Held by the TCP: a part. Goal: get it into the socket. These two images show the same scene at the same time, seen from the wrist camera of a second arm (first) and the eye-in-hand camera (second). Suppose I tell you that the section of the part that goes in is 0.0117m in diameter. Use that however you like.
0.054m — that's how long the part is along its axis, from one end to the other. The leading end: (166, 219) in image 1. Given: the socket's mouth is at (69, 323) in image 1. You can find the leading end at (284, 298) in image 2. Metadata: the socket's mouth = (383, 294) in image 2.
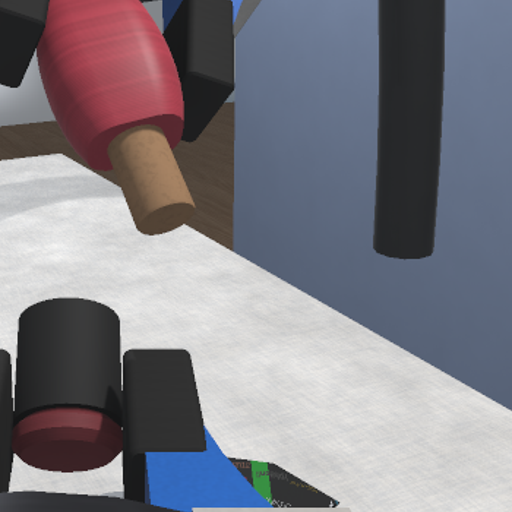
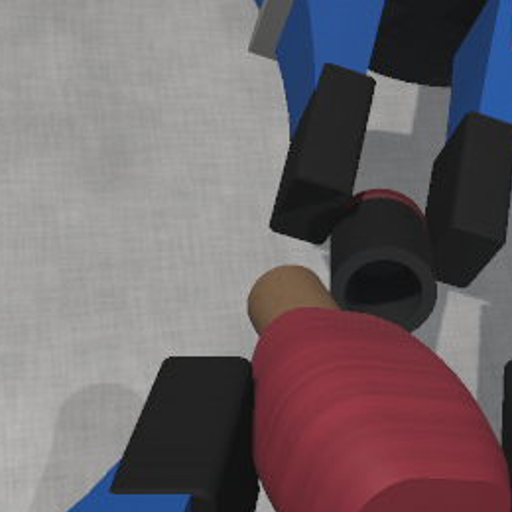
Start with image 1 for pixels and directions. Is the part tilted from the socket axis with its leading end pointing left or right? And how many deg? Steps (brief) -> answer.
Leading end at (166, 219)
50 mm back along its center line: (86, 23)
If it were straight, that would be at (153, 35)
The difference has a component of 67.0 px left
At about 4.6 px/mm, that's 67.0 / 4.6 = 14.6 mm
Its back end leans asin(14.6 / 50) = 17° that way, so its leading end points right
So: Right, 17 degrees
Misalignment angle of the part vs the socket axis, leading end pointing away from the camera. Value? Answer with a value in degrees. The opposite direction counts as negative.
7
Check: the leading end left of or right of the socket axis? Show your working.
Leading end at (166, 219), socket at (69, 323)
Gap along the axis ≈ 18.8 mm
Pushed straight in, it lands at (172, 308)
Its miss has a component of 104.0 px right
Scale that way ≈ 5.73 px/mm
Offset = 104.0 / 5.73 = 18.2 mm
So: Right
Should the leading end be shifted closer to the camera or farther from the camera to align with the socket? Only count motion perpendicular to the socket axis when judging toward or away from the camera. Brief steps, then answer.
Image 1: leading end at (166, 219), socket at (69, 323)
Image 2: leading end at (284, 298), socket at (383, 294)
Let g be the gap along the axis, d the offset away from image 1's camera, and s the offset to the right in image 1
s ≈ 18.1 mm
In image 1 it looks 19.2 mm out along the axis: 0.88 g - 0.47 d + 0.03 s = 19.2
In image 2 it looks -0.6 mm out along the axis: 0.51 g + 0.78 d - 0.38 s = -0.6
Solving: g = 18.9 mm, d = -4.3 mm
So: Farther
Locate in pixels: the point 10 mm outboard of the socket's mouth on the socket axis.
(69, 274)
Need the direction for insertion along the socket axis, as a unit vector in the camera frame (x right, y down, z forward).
[0.01, 0.81, -0.59]
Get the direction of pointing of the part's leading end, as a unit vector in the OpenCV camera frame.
[0.30, 0.83, -0.47]
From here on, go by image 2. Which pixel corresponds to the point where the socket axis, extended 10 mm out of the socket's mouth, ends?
(386, 326)
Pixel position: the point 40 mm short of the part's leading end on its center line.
(382, 461)
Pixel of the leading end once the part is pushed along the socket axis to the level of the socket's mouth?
(289, 239)
